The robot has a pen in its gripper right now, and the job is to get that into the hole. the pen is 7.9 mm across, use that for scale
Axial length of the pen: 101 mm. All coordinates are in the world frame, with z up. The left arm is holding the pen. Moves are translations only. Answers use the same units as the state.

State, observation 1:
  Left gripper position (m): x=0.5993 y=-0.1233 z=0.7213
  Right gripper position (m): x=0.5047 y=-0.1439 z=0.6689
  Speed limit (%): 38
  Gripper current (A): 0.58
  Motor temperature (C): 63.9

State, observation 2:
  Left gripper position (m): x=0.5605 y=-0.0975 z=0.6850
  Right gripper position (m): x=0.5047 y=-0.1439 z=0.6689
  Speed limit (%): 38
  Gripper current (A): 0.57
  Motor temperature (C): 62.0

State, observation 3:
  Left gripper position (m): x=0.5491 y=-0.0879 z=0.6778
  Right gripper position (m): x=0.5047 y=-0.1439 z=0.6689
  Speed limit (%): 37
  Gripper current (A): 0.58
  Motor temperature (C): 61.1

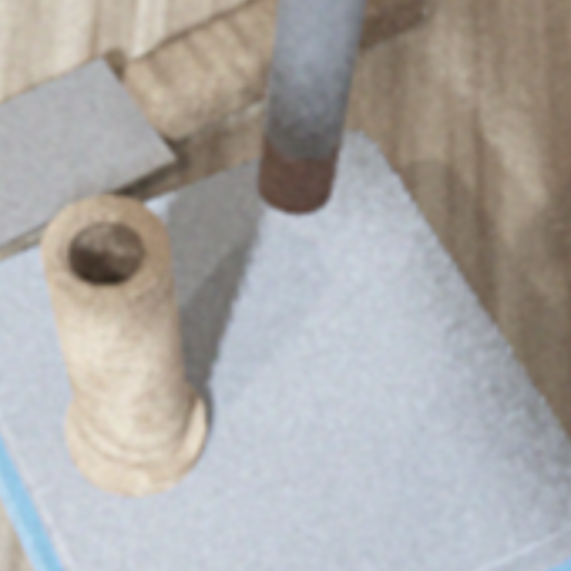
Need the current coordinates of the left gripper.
x=0.5491 y=-0.0879 z=0.6778
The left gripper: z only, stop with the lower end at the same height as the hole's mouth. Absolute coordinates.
x=0.5491 y=-0.0879 z=0.6704
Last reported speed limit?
37%
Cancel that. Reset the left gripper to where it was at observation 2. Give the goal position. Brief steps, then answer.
Now at x=0.5491 y=-0.0879 z=0.6778
Move by x=0.0114 y=-0.0096 z=0.0072
x: 0.5491 + 0.0114 = 0.5605
y: -0.0879 - 0.0096 = -0.0975
z: 0.6778 + 0.0072 = 0.6850
=> x=0.5605 y=-0.0975 z=0.6850
